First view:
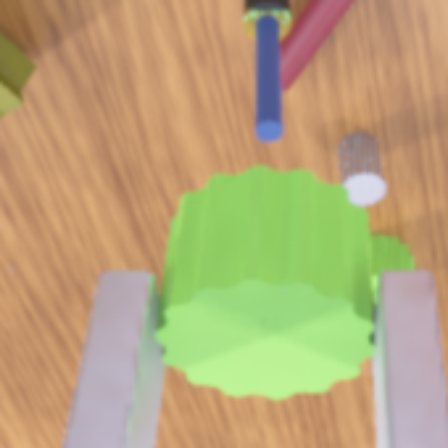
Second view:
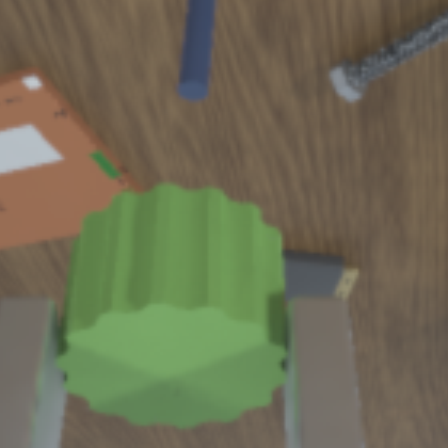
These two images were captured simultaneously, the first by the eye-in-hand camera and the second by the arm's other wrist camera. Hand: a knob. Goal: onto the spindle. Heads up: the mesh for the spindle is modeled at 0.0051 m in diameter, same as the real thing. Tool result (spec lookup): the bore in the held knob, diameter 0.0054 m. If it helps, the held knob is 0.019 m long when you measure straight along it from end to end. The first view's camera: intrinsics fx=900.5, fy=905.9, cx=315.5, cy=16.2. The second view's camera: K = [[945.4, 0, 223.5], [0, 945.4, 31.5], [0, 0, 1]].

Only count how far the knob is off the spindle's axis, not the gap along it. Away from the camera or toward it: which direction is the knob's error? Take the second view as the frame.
Away from the camera.
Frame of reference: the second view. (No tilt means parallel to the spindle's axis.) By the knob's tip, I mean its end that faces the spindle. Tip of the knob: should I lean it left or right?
Right.
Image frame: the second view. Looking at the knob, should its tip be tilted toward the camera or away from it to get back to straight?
toward
